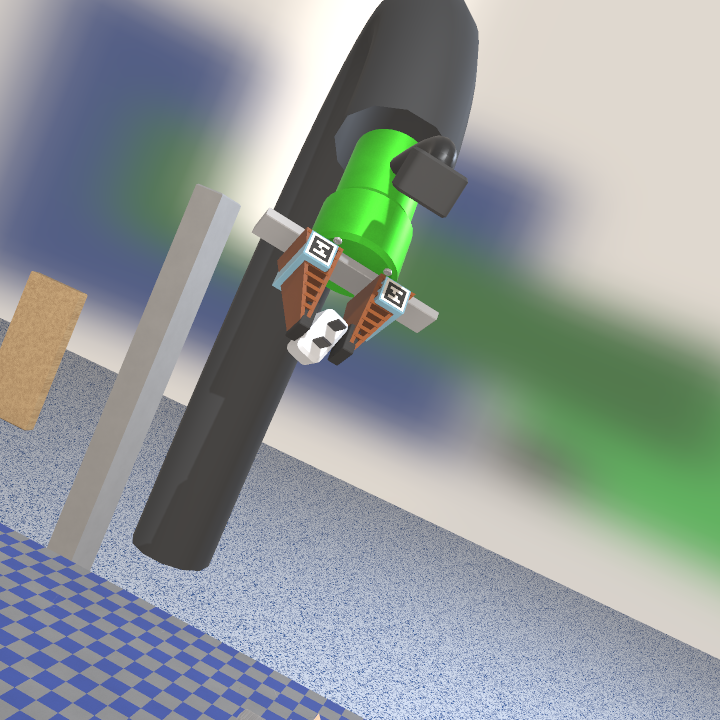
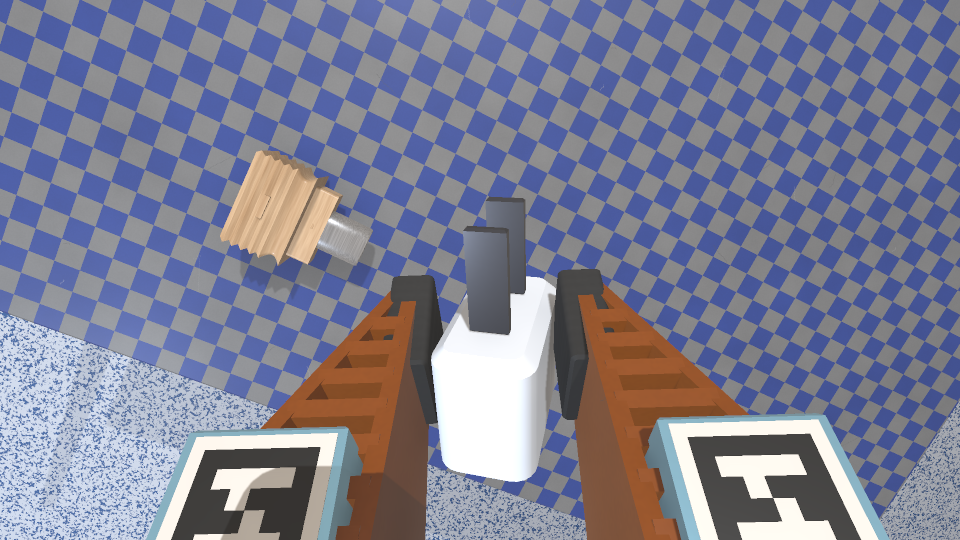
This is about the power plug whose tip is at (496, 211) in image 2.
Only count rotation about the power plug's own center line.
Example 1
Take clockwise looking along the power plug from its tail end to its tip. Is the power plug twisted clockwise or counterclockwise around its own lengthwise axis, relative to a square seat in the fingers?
counterclockwise
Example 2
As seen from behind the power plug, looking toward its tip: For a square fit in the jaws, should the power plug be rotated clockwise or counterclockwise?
clockwise
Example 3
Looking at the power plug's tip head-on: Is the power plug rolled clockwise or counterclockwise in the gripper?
clockwise
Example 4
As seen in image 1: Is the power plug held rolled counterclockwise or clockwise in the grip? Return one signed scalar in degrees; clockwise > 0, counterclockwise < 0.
14
